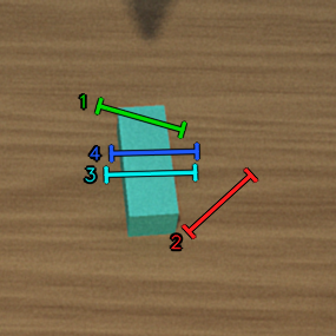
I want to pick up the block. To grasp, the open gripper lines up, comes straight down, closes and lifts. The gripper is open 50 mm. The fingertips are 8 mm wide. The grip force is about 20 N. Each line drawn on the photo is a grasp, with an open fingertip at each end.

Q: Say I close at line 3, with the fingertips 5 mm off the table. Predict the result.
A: It's held firmly, and lifts cleanly.
